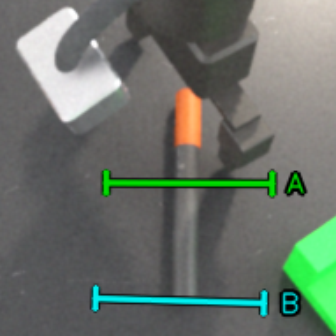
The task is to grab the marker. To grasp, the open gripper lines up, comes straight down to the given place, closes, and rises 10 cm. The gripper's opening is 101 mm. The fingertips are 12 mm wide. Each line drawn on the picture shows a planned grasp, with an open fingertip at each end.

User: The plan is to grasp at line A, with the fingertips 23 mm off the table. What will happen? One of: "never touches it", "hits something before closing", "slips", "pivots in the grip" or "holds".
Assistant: never touches it
